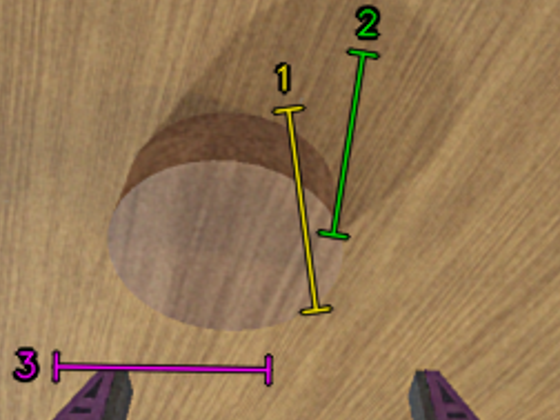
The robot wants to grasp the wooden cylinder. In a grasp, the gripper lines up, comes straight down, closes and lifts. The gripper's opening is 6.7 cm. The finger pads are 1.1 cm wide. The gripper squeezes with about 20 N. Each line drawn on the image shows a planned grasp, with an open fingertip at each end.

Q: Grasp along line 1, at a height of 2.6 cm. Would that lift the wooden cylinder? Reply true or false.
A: false
